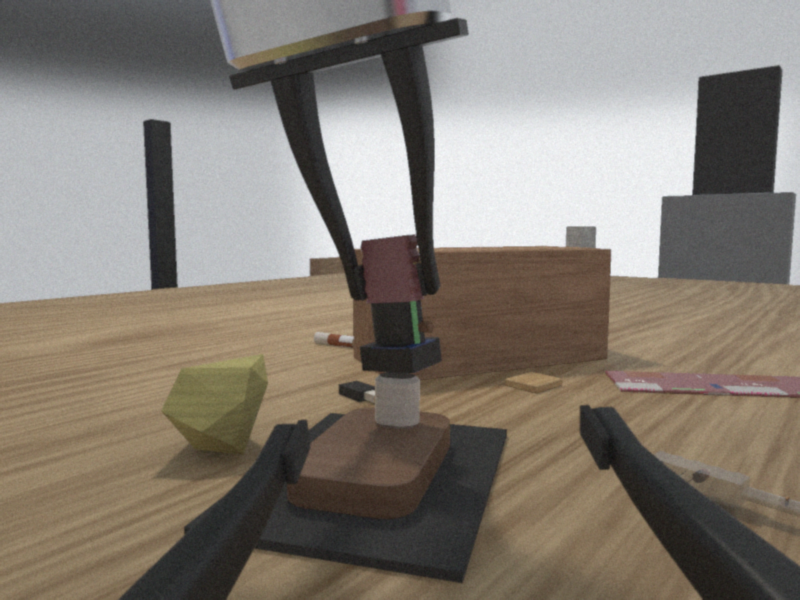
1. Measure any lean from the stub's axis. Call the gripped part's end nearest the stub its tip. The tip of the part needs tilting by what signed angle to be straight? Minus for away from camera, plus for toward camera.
-2°
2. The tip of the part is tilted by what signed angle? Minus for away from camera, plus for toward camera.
+2°
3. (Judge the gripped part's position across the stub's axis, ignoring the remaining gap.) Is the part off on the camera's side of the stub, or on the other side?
the other side
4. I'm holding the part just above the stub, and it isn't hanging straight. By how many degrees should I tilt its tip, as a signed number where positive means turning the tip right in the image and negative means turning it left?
-6°
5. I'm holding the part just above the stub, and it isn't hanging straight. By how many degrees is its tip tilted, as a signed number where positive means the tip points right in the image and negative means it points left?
6°
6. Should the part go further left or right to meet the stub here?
left
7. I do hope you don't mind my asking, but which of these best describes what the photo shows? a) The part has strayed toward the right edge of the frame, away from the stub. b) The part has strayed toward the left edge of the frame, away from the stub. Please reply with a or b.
a
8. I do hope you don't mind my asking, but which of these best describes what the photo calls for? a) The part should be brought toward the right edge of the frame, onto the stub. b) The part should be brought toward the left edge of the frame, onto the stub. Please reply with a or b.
b
